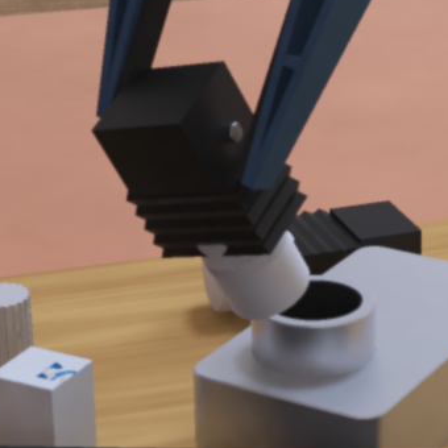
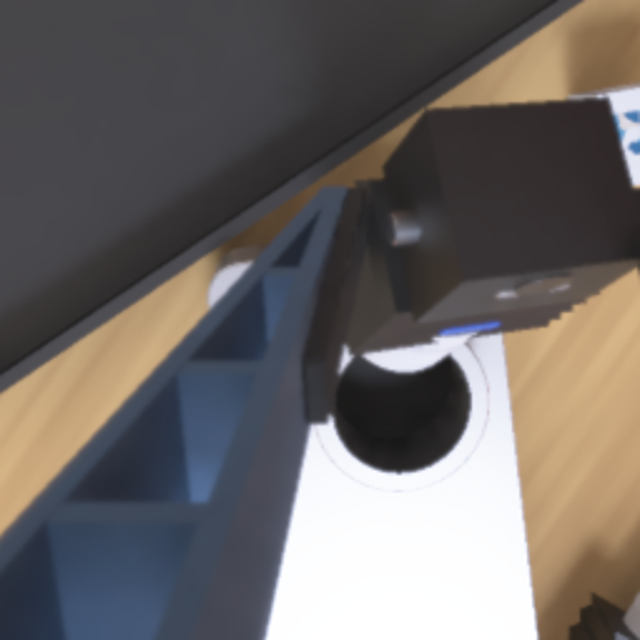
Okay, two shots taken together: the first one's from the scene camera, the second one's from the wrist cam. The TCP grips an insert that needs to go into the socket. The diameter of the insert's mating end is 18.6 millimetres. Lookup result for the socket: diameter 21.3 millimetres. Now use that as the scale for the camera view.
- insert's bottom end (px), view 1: (271, 291)
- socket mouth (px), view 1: (313, 299)
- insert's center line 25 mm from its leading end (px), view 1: (221, 205)
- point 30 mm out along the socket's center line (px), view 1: (312, 175)
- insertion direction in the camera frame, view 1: [0.00, 0.91, 0.40]
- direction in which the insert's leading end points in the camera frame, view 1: [0.40, 0.73, 0.56]
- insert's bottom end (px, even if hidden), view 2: (399, 311)
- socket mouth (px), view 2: (402, 405)
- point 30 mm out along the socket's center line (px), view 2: (423, 461)
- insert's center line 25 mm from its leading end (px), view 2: (453, 262)
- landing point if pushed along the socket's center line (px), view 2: (394, 302)
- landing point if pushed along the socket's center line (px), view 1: (272, 326)
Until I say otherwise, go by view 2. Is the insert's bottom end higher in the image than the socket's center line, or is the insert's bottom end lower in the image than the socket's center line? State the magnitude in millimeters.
16.5 mm higher
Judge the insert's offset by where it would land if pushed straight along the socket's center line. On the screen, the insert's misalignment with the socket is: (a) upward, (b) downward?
(a) upward
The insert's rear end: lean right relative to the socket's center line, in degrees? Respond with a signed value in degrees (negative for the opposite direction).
12
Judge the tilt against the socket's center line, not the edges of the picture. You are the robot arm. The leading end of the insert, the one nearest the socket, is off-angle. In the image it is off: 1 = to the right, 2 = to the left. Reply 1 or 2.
2
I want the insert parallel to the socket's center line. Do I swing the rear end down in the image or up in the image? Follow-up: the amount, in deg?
24° down
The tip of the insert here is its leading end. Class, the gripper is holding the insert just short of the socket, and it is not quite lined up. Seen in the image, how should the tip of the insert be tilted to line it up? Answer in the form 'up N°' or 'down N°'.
up 24°
